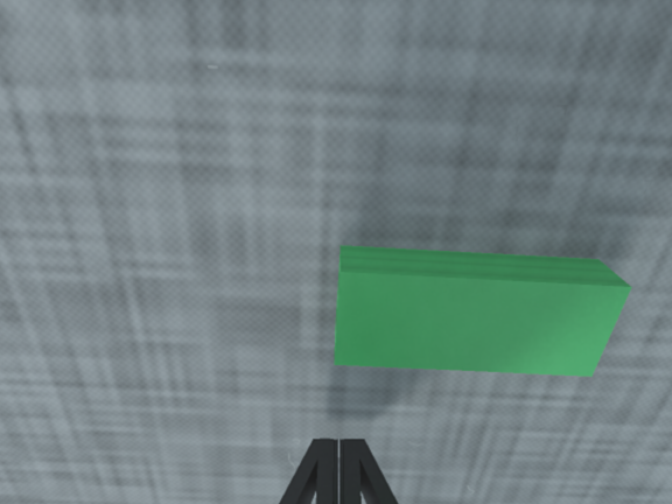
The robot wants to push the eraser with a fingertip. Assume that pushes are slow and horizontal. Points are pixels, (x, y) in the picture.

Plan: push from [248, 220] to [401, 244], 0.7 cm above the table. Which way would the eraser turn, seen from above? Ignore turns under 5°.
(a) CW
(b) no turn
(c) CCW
b
